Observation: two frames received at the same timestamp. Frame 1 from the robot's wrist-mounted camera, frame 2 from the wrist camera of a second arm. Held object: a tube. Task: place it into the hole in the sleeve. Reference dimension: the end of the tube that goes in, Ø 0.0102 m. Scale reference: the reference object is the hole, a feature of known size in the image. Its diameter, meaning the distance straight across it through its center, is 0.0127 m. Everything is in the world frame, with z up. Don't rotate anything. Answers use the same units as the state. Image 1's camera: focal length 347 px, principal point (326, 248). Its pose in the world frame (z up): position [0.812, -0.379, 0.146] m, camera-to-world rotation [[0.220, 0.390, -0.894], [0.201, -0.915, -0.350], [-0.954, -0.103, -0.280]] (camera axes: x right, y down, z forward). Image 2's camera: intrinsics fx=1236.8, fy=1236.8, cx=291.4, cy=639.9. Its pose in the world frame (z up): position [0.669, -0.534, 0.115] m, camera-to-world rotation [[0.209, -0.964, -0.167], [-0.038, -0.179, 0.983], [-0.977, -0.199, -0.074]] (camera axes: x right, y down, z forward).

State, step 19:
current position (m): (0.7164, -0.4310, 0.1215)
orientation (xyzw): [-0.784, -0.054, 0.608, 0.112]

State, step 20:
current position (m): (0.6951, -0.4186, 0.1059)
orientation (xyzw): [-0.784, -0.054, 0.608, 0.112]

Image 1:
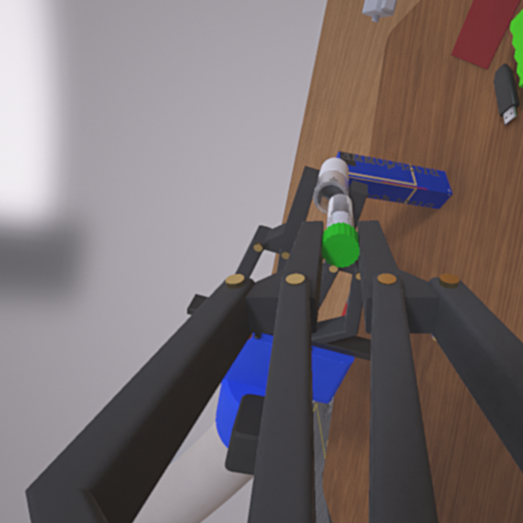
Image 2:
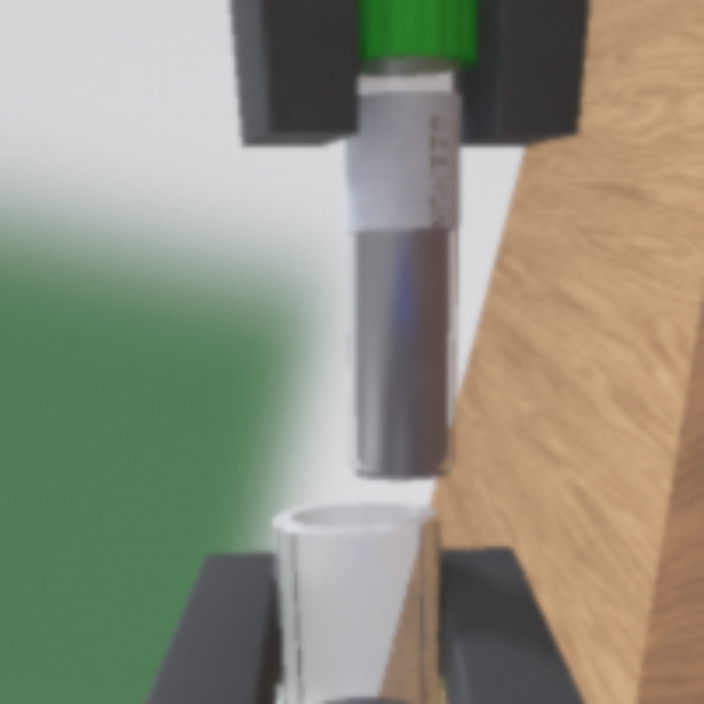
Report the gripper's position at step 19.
(0.7164, -0.4310, 0.1215)

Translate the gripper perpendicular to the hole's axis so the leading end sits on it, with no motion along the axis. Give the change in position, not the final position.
(-0.0011, 0.0005, 0.0044)
